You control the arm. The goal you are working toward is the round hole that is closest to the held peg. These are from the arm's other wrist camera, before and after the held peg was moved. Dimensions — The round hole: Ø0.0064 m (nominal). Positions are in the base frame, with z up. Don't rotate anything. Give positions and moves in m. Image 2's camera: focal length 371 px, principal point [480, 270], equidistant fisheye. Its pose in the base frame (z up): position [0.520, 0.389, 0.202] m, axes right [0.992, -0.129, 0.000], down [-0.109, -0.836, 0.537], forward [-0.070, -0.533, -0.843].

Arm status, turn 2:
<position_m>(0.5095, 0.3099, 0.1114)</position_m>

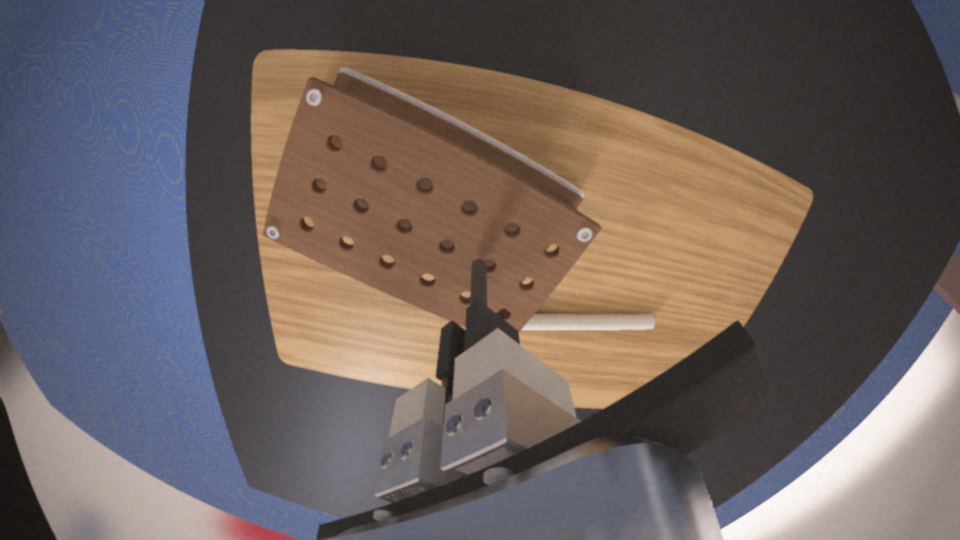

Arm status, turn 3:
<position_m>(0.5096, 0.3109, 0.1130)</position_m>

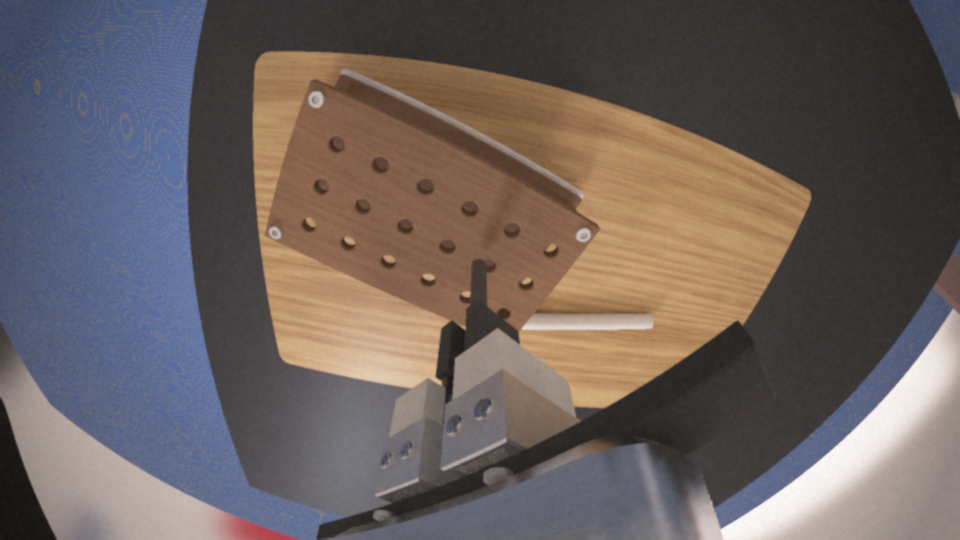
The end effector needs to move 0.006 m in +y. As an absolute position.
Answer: (0.5096, 0.3169, 0.1130)
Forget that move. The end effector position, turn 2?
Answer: (0.5095, 0.3099, 0.1114)
